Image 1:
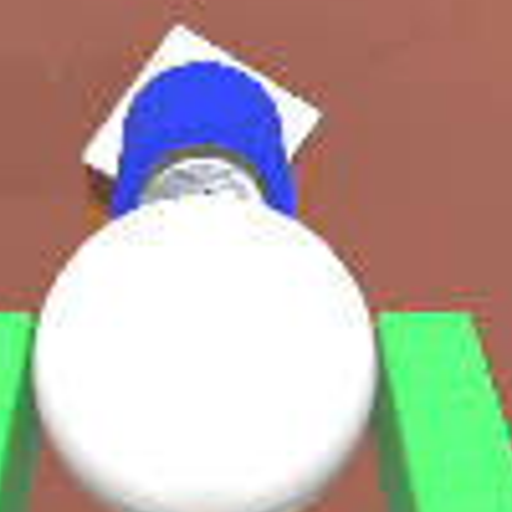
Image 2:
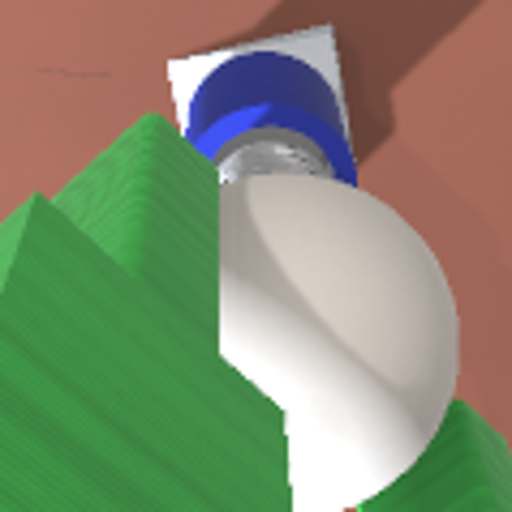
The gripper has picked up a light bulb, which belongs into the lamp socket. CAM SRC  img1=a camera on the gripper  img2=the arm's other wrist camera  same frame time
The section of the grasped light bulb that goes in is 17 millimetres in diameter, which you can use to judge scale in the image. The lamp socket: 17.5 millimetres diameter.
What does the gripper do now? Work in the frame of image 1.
It's lined up and straight, so push it straight in.
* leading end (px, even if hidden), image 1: (203, 215)
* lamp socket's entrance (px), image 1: (202, 205)
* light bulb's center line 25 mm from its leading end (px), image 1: (204, 308)
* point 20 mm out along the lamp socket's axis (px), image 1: (202, 274)
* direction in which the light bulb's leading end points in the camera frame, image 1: [-0.01, -0.47, 0.88]
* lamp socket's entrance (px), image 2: (269, 187)
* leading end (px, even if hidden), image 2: (269, 197)
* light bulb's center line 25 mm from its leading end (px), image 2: (277, 286)
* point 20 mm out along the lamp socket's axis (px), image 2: (275, 253)
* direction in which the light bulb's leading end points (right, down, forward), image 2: [0.00, -0.29, 0.96]
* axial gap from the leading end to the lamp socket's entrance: 3 mm
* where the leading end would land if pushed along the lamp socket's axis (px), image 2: (269, 187)
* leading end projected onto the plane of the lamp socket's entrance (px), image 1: (203, 204)
